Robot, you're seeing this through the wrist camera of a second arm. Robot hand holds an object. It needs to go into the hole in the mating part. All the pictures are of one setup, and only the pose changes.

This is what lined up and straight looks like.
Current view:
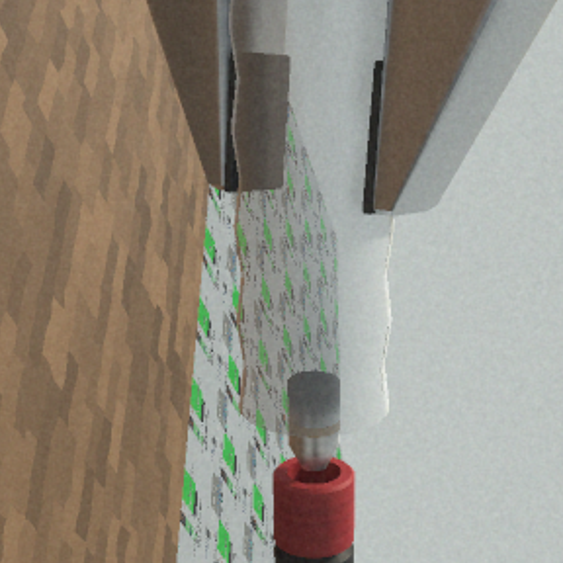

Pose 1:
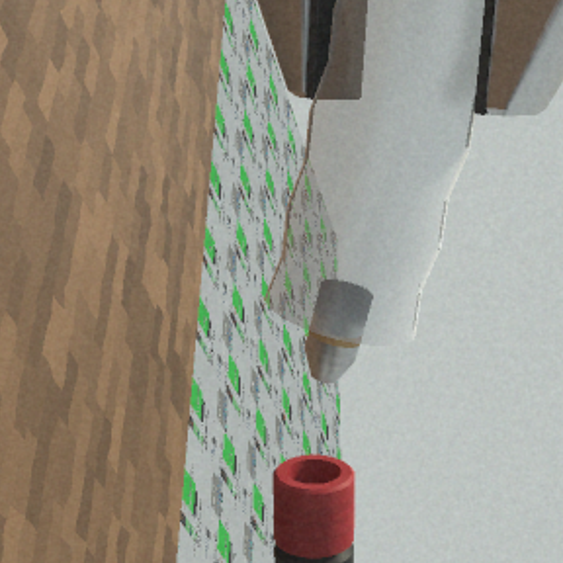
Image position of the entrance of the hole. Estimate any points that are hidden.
(314, 471)

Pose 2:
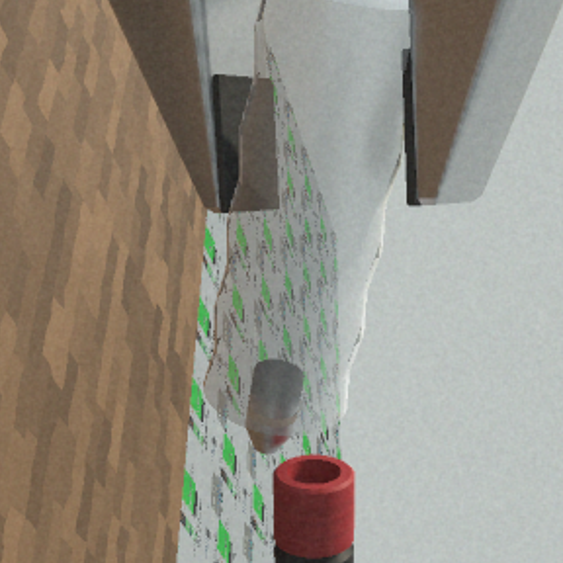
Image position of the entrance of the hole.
(314, 471)

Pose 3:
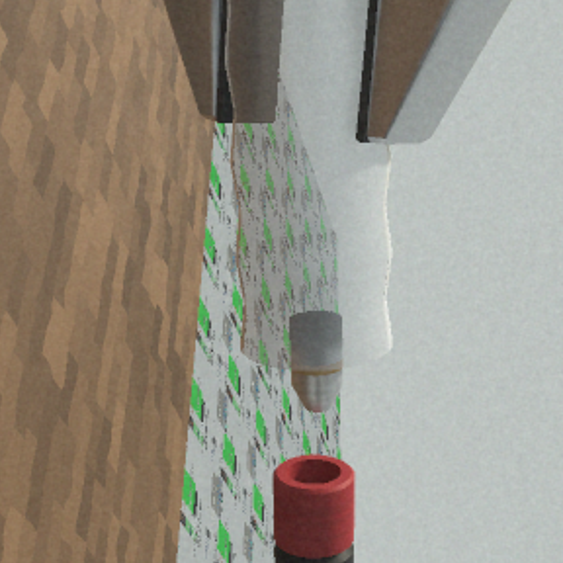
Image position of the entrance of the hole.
(314, 471)

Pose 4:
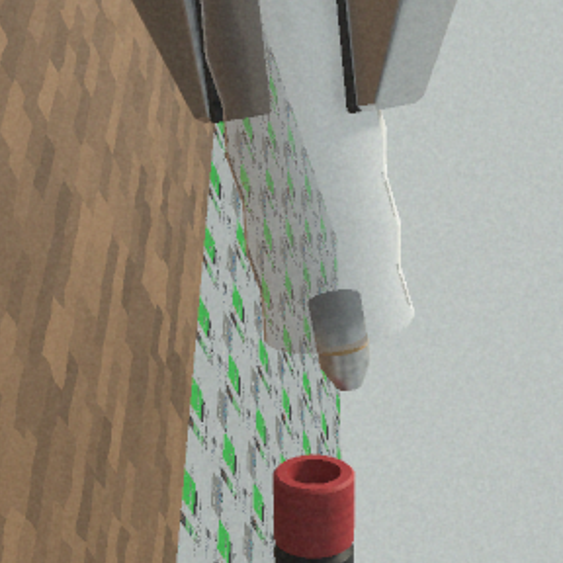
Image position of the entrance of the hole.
(314, 471)

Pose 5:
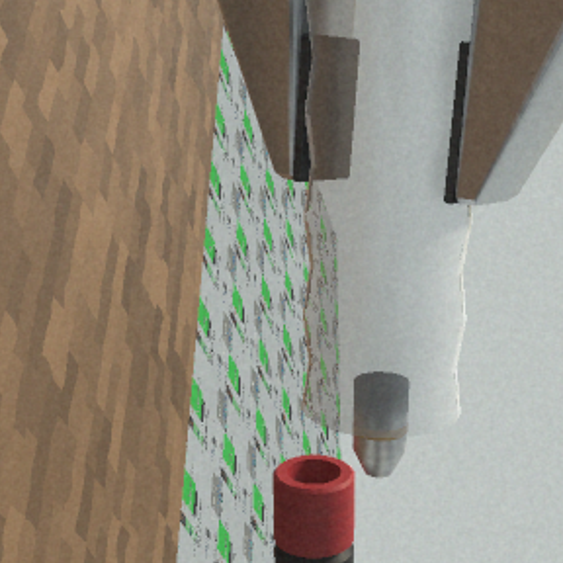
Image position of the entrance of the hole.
(314, 471)

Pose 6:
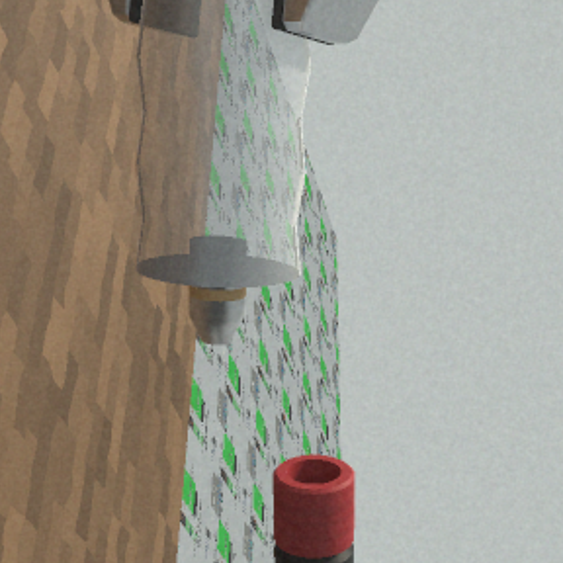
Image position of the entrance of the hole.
(314, 471)

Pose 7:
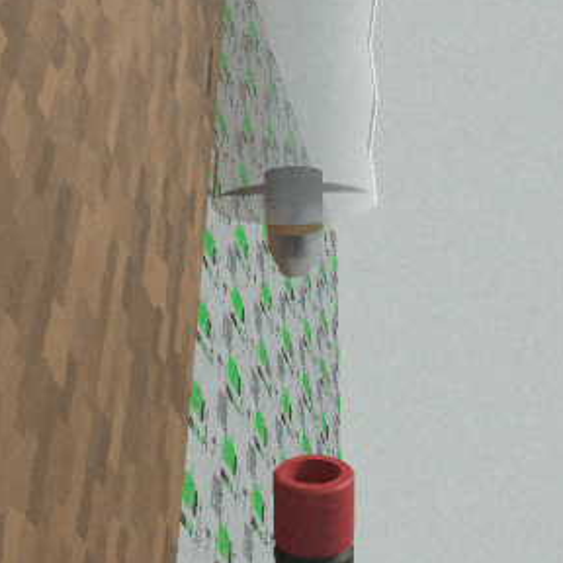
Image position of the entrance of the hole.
(314, 471)
